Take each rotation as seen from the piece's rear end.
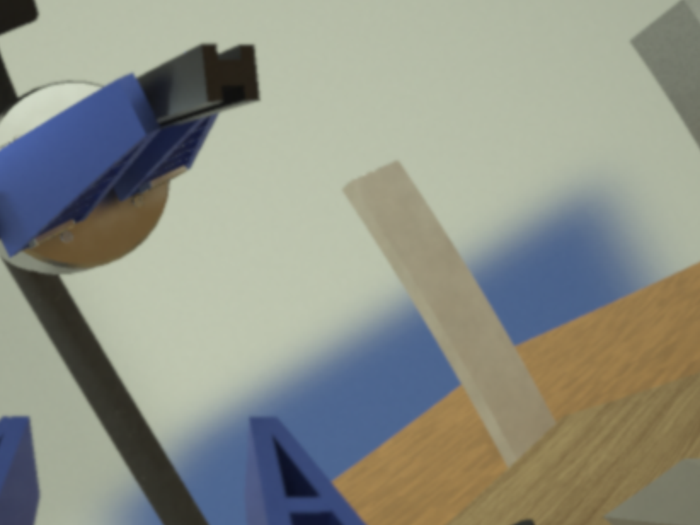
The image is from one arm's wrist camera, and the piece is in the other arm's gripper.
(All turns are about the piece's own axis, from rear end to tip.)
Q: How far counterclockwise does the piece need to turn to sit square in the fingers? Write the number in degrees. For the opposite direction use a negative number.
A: -19
